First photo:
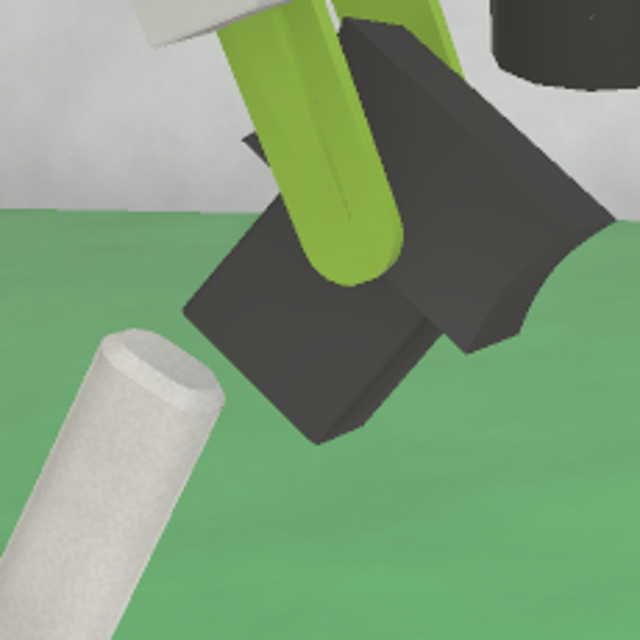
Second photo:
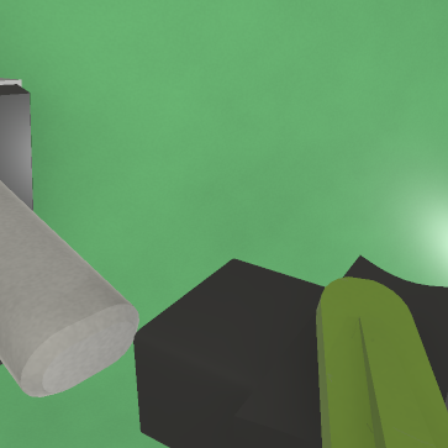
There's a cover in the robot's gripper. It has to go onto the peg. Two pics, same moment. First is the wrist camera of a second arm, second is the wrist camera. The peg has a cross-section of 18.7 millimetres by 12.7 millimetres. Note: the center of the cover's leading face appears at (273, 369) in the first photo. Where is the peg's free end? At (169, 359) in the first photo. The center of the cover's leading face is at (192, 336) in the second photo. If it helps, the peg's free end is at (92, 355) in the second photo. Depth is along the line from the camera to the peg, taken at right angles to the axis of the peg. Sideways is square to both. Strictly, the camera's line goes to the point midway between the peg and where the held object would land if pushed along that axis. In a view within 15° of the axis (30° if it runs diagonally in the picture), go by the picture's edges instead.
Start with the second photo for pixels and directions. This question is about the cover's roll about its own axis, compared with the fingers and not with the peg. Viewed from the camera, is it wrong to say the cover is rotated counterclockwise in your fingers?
Yes
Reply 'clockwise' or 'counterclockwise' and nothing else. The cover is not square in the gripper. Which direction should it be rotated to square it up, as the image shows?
counterclockwise
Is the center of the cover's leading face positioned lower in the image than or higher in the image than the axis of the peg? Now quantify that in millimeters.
higher, 12.0 mm
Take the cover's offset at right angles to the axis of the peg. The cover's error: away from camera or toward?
Away from the camera.
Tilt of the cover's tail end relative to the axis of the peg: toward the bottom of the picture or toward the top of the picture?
up
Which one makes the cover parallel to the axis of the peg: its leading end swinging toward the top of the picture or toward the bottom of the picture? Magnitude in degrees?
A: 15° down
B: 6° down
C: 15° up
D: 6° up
C
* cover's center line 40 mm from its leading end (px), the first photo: (468, 140)
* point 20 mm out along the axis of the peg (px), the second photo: (170, 443)
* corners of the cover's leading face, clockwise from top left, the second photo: (131, 333), (235, 255), (235, 338), (139, 436)
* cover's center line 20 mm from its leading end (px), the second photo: (293, 377)
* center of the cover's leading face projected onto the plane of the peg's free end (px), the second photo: (167, 314)
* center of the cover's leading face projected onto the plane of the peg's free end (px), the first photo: (251, 414)
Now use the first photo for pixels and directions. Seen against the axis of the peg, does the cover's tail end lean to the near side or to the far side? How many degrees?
far side, 6°
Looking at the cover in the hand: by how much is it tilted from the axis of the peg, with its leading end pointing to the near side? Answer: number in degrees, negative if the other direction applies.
+6
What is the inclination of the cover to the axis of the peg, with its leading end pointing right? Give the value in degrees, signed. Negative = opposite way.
-14
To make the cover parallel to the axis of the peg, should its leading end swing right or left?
right
